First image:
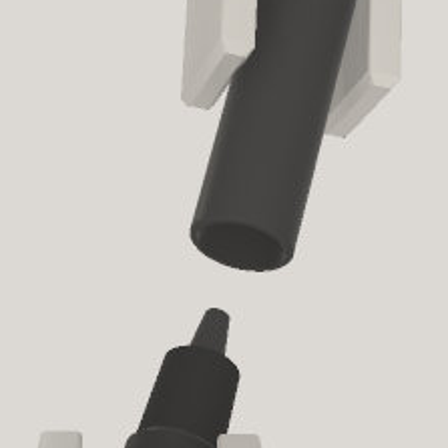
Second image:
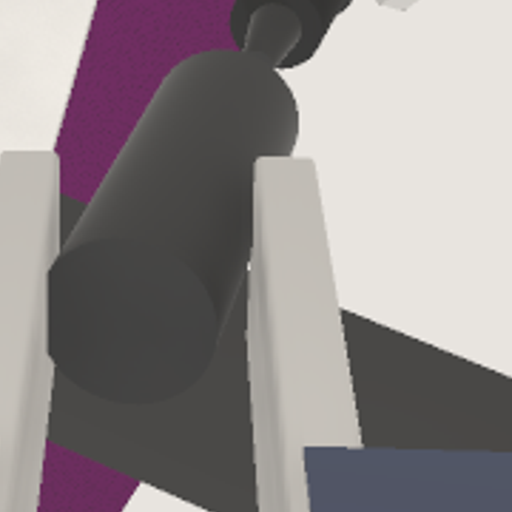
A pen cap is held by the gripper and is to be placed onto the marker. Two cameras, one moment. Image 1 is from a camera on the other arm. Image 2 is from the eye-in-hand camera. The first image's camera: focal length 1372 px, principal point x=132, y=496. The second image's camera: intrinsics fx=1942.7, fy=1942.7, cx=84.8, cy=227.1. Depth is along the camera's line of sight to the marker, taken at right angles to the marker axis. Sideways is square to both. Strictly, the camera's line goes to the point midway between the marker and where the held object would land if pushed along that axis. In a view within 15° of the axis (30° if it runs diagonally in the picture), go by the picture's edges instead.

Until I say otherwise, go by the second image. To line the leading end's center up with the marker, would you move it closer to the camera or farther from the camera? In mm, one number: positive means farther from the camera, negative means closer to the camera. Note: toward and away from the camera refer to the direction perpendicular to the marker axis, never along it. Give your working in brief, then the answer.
The second image: leading end at x=226, y=118, marker at x=256, y=65
The first image: leading end at x=240, y=246, marker at x=217, y=315
Let g be the gap along the axis, d the offset away from the second image's camera, and s the offset to the right in the second image
s ≈ -0.3 mm
In the second image it looks 4.9 mm out along the axis: 0.52 g + 0.85 d = 4.9
In the first image it looks 8.1 mm out along the axis: 0.83 g - 0.56 d - 0.09 s = 8.1
Solving: g = 9.6 mm, d = -0.1 mm
So: 0.1
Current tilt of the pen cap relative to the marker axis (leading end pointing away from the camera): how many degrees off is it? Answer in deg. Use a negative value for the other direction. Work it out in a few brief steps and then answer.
If it were straight, the pen cap would be seen about 33° from end-on
It's seen about 23° from end-on
Its tail end leans 33 - 23 = 10° closer to the camera, so its leading end points farther from the camera
So: 10
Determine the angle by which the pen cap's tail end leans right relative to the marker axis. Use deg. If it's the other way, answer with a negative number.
0
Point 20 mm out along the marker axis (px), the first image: x=258, y=177
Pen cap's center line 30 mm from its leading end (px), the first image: x=298, y=23
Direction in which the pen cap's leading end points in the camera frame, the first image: [-0.25, 0.93, -0.28]
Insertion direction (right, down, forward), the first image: [-0.26, 0.86, -0.44]
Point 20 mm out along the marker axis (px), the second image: x=195, y=188
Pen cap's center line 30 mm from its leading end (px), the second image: x=148, y=276
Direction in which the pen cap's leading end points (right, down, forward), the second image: [0.24, -0.40, 0.88]
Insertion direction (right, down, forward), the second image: [0.30, -0.54, 0.79]
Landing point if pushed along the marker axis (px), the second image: x=254, y=61
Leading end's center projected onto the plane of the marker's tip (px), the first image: x=220, y=315
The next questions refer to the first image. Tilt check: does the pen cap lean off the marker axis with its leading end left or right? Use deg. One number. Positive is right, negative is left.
2
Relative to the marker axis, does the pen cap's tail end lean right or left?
Left
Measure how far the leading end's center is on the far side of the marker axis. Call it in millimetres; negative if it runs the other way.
-0.2
